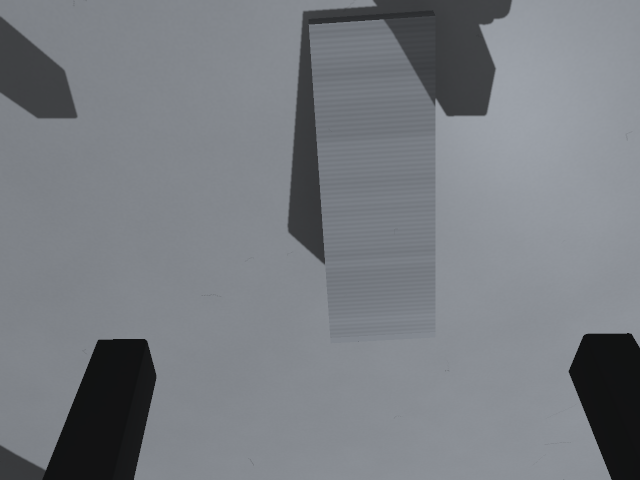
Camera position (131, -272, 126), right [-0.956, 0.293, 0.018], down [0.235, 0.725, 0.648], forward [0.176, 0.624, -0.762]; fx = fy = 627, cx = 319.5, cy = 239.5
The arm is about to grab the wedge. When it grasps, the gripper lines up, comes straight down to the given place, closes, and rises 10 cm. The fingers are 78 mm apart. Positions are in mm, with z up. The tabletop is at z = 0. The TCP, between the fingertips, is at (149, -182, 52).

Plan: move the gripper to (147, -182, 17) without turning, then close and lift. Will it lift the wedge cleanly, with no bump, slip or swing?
Yes
